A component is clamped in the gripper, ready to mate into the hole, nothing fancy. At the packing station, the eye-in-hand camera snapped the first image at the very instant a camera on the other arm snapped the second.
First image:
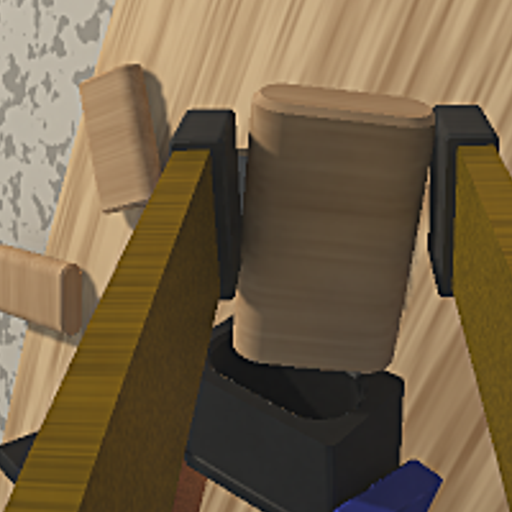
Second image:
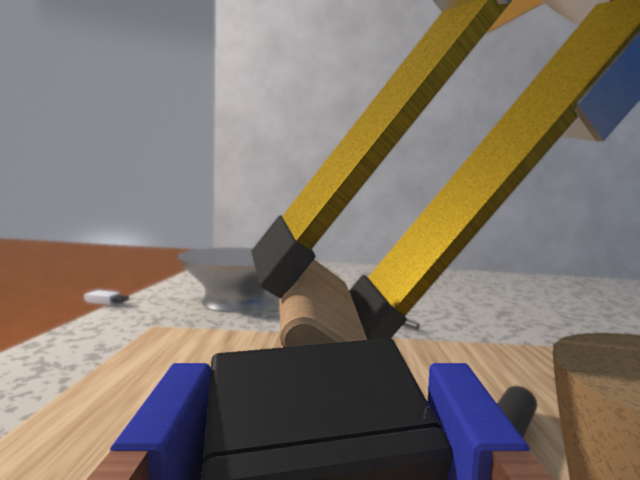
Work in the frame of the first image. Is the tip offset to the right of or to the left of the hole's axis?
right
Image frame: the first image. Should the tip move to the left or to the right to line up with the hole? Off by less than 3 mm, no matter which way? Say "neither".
left
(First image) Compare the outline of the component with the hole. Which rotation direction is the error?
Counterclockwise
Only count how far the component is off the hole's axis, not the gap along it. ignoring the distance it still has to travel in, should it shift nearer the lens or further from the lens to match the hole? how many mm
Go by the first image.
further from the lens, 4.6 mm
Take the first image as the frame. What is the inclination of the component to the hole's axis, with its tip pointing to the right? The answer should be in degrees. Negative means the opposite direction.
-7.4
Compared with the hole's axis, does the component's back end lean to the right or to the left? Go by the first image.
right
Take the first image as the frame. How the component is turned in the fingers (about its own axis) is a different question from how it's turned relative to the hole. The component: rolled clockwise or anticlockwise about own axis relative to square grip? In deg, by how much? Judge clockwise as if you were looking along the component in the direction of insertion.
clockwise, 0.3 deg
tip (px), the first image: [312, 353]
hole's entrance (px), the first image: [284, 370]
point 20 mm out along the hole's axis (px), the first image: [278, 266]
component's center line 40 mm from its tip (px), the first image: [344, 113]
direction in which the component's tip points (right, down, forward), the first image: [-0.12, 0.88, 0.46]
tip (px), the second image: [330, 357]
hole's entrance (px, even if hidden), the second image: [305, 384]
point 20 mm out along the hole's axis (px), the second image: [293, 324]
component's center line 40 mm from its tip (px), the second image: [314, 279]
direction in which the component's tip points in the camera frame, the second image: [0.10, 0.34, -0.94]
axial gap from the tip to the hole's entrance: 6.7 mm
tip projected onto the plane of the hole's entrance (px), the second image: [337, 380]
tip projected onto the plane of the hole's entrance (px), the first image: [313, 386]
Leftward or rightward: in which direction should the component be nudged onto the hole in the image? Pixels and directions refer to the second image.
Leftward
